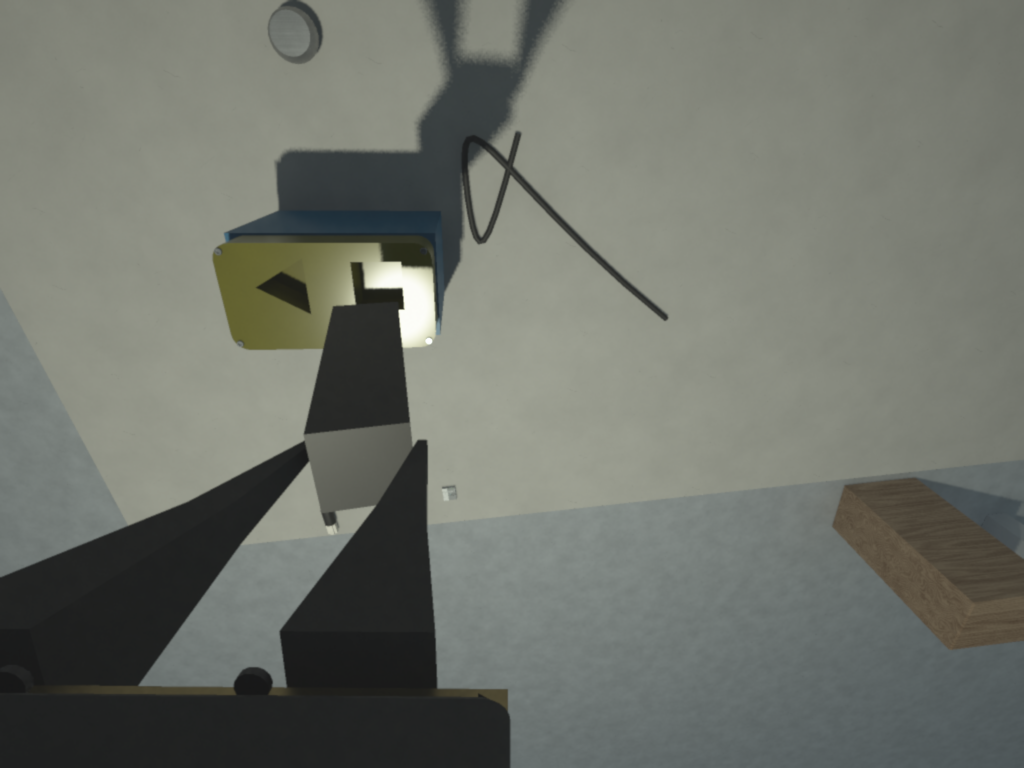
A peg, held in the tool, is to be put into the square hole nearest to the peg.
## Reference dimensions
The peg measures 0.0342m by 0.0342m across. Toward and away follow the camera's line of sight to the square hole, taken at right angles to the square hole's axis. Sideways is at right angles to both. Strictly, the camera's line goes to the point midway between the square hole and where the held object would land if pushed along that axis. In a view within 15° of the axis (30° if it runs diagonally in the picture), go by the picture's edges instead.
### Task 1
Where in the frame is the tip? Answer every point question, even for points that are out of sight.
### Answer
[369, 332]

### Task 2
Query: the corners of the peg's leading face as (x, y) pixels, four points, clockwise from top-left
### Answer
[332, 305], [398, 301], [403, 357], [342, 363]

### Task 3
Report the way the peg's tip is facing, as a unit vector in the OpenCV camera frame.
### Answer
[-0.22, -0.47, 0.85]

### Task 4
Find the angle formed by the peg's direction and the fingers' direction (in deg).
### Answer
20 degrees

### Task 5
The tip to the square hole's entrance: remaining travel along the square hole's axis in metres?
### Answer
0.0926 m

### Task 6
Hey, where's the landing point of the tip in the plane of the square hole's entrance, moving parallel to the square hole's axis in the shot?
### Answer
[390, 287]

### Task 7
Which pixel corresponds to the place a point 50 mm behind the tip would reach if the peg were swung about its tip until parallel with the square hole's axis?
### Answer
[352, 370]

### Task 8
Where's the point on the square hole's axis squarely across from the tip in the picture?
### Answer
[353, 331]

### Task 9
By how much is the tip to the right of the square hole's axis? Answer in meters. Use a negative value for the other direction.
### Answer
0.0080

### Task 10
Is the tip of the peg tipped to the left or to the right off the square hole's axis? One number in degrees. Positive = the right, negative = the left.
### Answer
-8
